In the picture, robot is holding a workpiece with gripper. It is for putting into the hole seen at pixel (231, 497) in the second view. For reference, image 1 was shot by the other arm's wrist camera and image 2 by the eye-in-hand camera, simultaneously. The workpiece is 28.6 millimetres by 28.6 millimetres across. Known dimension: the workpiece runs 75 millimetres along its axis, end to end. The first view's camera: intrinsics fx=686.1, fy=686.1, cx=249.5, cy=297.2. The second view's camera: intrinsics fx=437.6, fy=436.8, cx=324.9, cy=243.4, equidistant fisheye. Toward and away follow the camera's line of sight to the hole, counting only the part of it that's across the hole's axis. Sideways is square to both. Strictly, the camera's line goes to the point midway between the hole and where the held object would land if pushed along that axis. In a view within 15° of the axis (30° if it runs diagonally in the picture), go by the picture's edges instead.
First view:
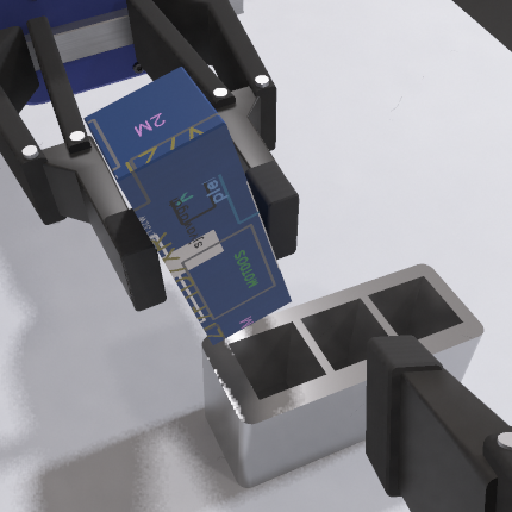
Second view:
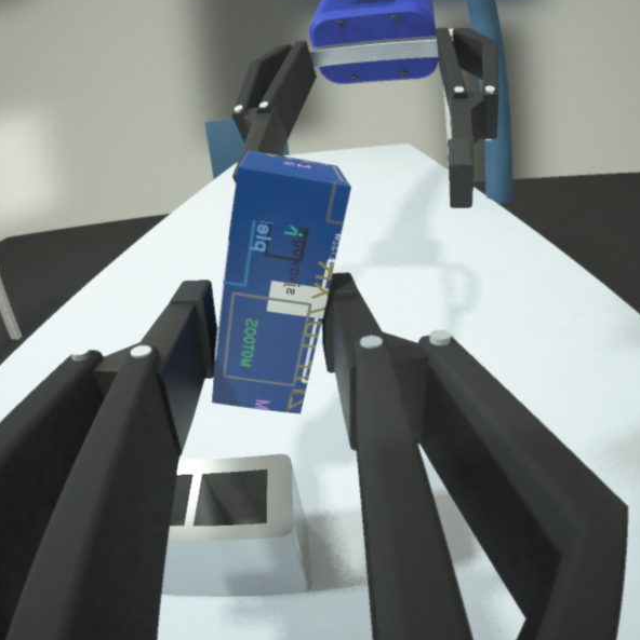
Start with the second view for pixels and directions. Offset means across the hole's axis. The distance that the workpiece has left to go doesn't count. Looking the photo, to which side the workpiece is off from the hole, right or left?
Right
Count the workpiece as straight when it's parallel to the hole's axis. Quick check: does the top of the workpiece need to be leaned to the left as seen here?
Yes.
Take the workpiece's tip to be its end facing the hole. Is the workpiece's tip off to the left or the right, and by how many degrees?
The left, 16°
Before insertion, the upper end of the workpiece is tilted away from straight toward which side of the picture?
Right
